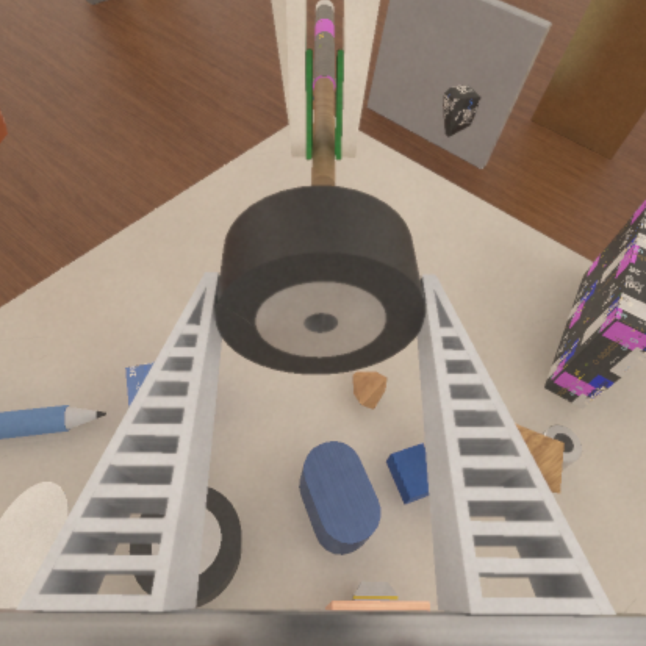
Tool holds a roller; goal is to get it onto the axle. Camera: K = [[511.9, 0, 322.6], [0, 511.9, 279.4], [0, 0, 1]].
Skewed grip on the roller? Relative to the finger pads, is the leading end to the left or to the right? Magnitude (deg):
2.2° left
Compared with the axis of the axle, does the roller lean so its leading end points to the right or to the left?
Left
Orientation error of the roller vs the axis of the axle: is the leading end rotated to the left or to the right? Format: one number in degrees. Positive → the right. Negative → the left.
-2.2
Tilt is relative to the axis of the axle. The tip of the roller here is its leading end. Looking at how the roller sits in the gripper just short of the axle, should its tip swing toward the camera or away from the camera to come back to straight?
Its tip should swing 2.9° away from the camera.
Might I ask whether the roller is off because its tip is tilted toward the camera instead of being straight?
Yes
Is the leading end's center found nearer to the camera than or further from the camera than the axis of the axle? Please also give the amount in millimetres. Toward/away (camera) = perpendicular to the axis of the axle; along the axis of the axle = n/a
0.6 mm further
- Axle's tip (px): (323, 185)
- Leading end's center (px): (318, 256)
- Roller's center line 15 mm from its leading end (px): (320, 300)
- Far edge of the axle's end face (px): (323, 195)
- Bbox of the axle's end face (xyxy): [311, 175, 335, 195]
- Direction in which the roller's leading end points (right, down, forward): [-0.03, -0.77, 0.64]
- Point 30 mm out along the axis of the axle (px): (322, 254)
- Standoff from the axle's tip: 30.2 mm
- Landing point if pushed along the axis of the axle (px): (319, 187)
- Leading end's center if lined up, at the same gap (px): (322, 254)
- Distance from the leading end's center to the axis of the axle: 1.3 mm
